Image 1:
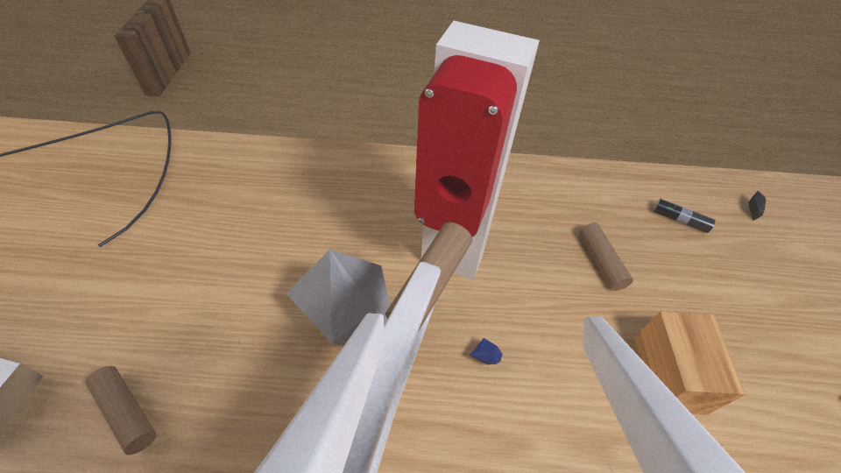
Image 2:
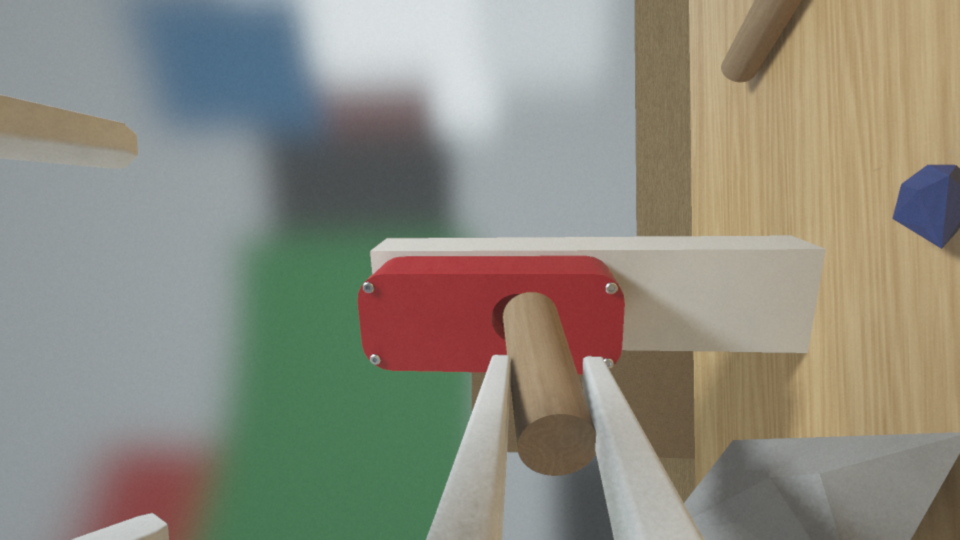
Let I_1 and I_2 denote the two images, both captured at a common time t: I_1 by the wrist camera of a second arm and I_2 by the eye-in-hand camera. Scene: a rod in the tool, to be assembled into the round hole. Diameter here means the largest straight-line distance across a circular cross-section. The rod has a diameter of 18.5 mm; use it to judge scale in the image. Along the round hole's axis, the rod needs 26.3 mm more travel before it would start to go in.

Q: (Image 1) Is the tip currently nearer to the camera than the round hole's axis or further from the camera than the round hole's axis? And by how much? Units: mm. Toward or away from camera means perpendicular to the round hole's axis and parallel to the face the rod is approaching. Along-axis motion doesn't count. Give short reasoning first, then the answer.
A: Image 1: tip at [457, 233], round hole at [453, 189]
Image 2: tip at [530, 316], round hole at [517, 319]
Let g be the gap along the axis, d the offset away from image 1's camera, and s the offset to the right in image 1
s ≈ 12.1 mm
In image 1 it looks 20.8 mm out along the axis: 0.73 g + 0.68 d - 0.02 s = 20.8
In image 2 it looks 4.2 mm across the axis (right is positive): 0.99 d + 0.13 s = 4.2
Solving: g = 26.4 mm, d = 2.7 mm
Answer: Further, 2.7 mm
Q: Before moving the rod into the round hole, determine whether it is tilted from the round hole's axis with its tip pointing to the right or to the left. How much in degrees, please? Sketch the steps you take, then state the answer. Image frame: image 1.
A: Tip at [457, 233]
20 mm back along its center line: [439, 261]
If it were straight, that would be at [445, 261]
The difference has a component of 4.7 px to the left
At about 1.91 px/mm, that's 4.7 / 1.91 = 2.5 mm
Its tail end leans asin(2.5 / 20) = 7° that way, so its tip points to the right
Answer: Right, 7 deg
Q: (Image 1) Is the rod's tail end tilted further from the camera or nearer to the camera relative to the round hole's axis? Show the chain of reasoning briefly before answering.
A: If it were straight, the rod would be seen about 52° from end-on
It's seen about 59° from end-on
Its tail end leans 59 - 52 = 7° further from the camera, so its tip points nearer to the camera
Answer: Further
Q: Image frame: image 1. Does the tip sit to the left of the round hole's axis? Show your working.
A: Tip at [457, 233], round hole at [453, 189]
Gap along the axis ≈ 26.3 mm
Pushed straight in, it lands at [471, 201]
Its miss has a component of 20.9 px to the right
Scale that way ≈ 1.72 px/mm
Offset = 20.9 / 1.72 = 12.2 mm
Answer: No
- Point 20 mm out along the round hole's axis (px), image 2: [516, 339]
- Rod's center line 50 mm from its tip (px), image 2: [551, 417]
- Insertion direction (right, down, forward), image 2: [0.09, -0.27, 0.96]
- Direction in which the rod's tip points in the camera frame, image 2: [-0.01, -0.41, 0.91]
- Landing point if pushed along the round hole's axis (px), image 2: [529, 291]
